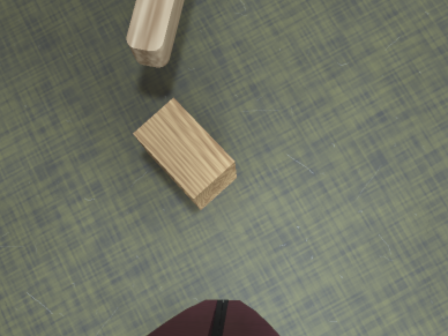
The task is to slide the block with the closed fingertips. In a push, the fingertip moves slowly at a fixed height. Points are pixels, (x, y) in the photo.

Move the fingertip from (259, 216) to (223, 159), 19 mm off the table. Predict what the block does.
It slides, and turns counterclockwise by about 15° (seen from above).
